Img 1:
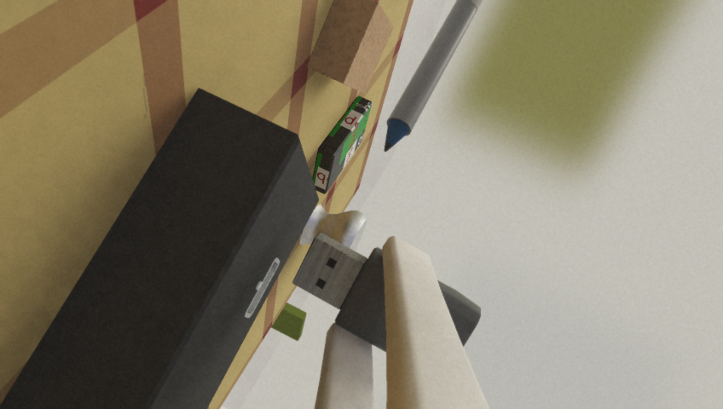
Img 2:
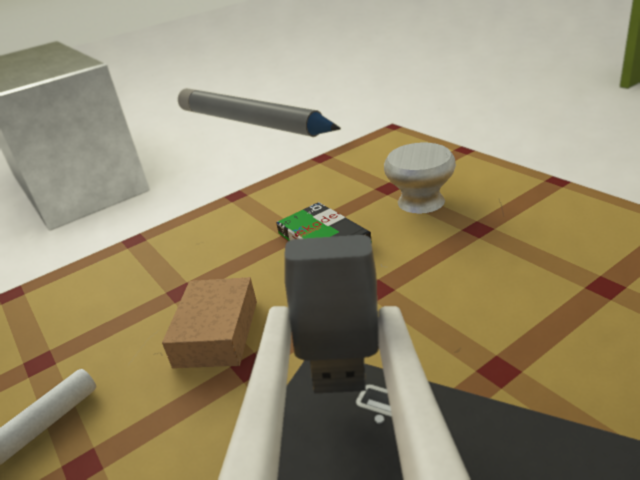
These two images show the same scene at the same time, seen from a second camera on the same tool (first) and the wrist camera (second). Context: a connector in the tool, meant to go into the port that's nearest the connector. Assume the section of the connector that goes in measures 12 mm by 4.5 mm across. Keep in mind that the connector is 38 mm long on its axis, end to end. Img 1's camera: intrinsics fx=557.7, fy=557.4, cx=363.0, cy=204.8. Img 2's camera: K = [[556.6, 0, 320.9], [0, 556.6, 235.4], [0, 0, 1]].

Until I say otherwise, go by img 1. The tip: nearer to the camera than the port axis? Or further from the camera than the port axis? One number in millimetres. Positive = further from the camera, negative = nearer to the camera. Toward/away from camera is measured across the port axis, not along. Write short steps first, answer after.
Img 1: tip at (305, 257), port at (262, 287)
Img 2: tip at (339, 385), port at (388, 402)
Let g be the gap along the axis, d the offset away from img 1's camera, and s the offset downward in img 1
s ≈ -10.1 mm
In img 1 it looks 5.1 mm out along the axis: 0.98 g + 0.21 d + 0.01 s = 5.1
In img 2 it looks 4.5 mm out along the axis: 0.65 g + 0.7 d - 0.31 s = 4.5
Solving: g = 6.1 mm, d = -3.7 mm
So: -3.7
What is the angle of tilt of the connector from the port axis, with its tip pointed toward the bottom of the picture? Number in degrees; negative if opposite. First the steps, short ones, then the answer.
Tip at (305, 257)
10 mm back along its center line: (346, 279)
If it were straight, that would be at (346, 277)
The difference has a component of 1.9 px toward the bottom of the picture
At about 4.68 px/mm, that's 1.9 / 4.68 = 0.4 mm
Its rear end leans asin(0.4 / 10) = 2° that way, so its tip points toward the top of the picture
So: -2
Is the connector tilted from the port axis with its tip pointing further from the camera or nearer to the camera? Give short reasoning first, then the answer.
If it were straight, the connector would be seen about 80° from end-on
It's seen about 84° from end-on
Its rear end leans 84 - 80 = 4° further from the camera, so its tip points nearer to the camera
So: Nearer
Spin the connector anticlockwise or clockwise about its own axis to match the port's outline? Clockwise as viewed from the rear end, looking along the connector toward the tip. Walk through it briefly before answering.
Across its tip, its midline runs from (294, 280) to (317, 234)
Matched to the port, that would run from (291, 281) to (319, 233)
So it's rolled about 28° anticlockwise
So: Clockwise
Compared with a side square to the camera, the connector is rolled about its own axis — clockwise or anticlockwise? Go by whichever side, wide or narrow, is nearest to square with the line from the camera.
Anticlockwise
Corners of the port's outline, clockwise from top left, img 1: (274, 261), (277, 264), (251, 314), (246, 312)
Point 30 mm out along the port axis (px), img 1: (384, 350)
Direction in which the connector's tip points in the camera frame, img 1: [-0.88, -0.48, 0.07]
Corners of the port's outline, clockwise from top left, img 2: (368, 387), (417, 402), (409, 418), (359, 402)
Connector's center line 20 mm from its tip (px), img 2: (334, 318)
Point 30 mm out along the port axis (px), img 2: (377, 304)
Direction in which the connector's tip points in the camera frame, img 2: [0.08, 0.86, 0.51]
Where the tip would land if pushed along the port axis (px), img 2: (342, 403)
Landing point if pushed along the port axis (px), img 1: (281, 245)
